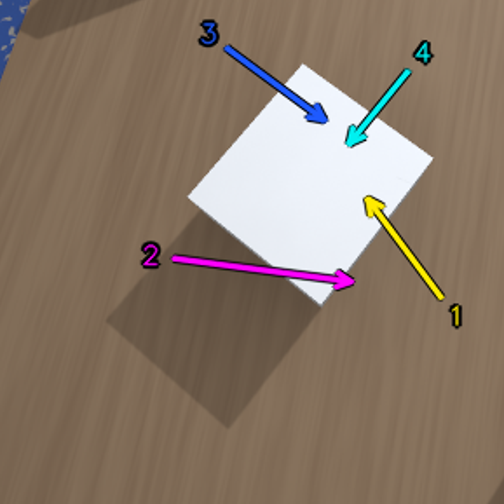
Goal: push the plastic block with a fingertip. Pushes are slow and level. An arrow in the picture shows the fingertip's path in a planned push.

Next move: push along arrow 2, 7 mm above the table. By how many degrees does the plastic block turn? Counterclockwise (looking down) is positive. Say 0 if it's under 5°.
22
